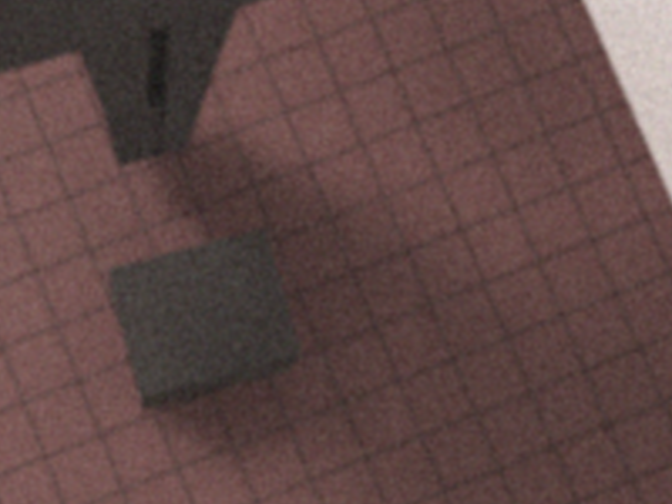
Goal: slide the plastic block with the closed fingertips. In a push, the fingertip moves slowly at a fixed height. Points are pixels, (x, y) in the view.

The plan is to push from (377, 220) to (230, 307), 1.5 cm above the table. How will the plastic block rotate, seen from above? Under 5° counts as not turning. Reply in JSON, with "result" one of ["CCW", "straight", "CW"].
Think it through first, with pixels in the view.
In the view, it goes mostly left.
The center of mass is at (202, 321).
The push's line passes through the center of mass.
Pushing left, through the center of mass, slides it with almost no turn.
Answer: {"result": "straight"}
